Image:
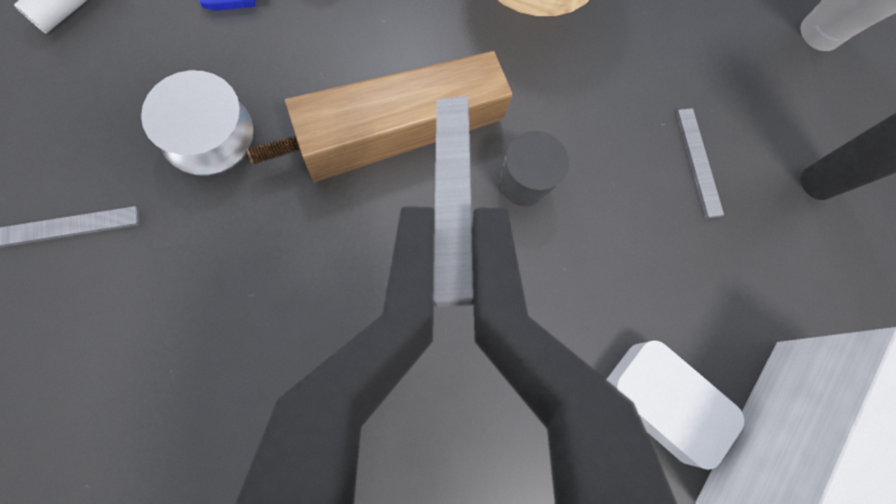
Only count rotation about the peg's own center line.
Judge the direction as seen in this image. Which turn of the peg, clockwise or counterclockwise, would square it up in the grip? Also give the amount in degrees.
Clockwise, 8 degrees
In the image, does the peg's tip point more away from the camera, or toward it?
Away
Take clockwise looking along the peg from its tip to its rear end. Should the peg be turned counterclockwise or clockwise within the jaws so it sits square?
Counterclockwise
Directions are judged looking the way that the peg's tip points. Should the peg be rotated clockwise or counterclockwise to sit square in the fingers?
Clockwise
